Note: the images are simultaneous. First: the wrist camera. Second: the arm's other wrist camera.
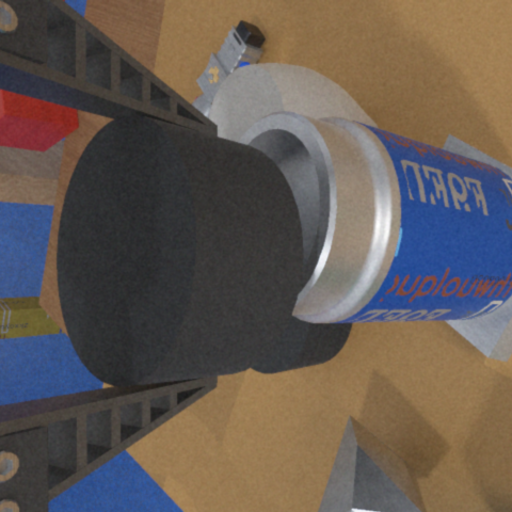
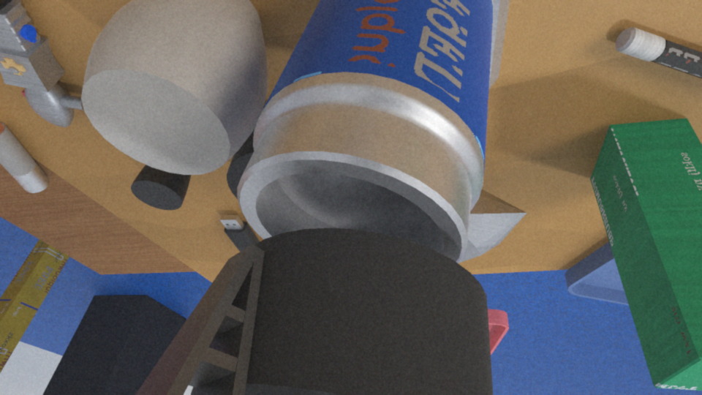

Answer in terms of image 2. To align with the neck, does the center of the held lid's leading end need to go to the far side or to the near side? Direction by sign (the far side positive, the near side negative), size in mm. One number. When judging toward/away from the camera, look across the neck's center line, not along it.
-11.5
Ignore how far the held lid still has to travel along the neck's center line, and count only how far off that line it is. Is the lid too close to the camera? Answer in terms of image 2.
No.
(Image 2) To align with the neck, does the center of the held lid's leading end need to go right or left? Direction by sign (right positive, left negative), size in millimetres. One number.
-6.5
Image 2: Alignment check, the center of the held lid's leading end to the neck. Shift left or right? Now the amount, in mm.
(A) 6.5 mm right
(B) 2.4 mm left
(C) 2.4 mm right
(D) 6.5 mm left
D
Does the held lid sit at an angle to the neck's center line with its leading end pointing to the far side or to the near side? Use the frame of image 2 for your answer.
far side
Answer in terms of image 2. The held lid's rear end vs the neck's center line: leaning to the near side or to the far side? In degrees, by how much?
4° to the near side
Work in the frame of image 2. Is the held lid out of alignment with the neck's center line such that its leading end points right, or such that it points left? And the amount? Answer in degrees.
4° left
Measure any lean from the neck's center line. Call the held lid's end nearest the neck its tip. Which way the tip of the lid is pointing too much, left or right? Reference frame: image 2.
It points too much to the left.
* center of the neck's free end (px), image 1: [265, 213]
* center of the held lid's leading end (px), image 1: [223, 259]
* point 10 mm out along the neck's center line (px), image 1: [232, 208]
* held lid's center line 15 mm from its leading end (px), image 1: [170, 254]
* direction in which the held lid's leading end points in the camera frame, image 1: [0.61, 0.02, 0.79]
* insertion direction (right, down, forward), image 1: [0.69, 0.03, 0.72]
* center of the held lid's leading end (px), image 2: [359, 297]
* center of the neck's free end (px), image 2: [346, 234]
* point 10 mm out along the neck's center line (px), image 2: [336, 273]
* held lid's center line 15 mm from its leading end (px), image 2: [349, 361]
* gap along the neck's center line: 9.8 mm
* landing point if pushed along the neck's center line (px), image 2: [367, 261]
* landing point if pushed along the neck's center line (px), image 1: [255, 261]
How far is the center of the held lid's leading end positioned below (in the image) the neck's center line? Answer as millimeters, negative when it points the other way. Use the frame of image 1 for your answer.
+12.9
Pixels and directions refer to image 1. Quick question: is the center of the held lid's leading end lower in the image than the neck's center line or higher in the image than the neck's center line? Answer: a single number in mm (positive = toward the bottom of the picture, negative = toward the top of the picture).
+12.9
